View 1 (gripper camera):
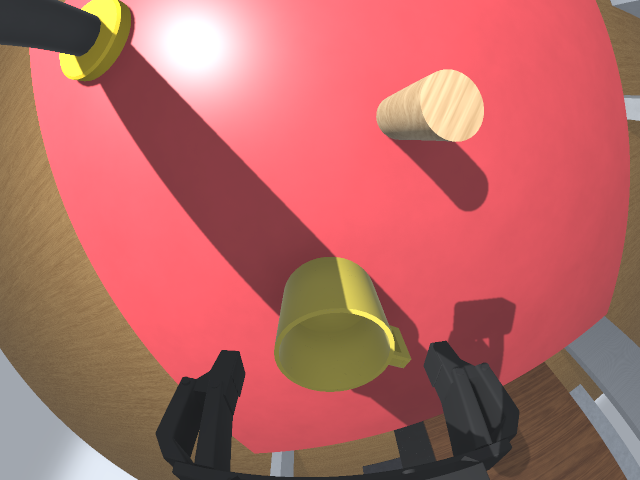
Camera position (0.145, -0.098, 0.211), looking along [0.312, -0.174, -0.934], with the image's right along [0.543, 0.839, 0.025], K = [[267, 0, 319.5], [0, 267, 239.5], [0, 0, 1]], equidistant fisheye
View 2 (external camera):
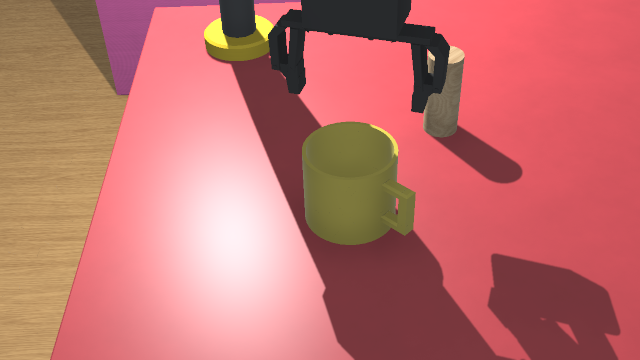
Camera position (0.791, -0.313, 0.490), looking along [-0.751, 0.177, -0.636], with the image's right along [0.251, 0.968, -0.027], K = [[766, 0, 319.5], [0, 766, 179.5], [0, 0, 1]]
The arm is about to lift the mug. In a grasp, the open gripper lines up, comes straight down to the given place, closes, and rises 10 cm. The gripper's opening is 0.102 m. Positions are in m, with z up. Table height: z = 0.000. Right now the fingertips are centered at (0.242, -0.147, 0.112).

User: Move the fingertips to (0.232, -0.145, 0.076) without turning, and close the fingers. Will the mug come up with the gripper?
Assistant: No

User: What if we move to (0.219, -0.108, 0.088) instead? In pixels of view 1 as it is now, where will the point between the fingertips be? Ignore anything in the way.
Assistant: (373, 277)

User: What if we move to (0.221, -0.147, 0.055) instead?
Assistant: (314, 284)
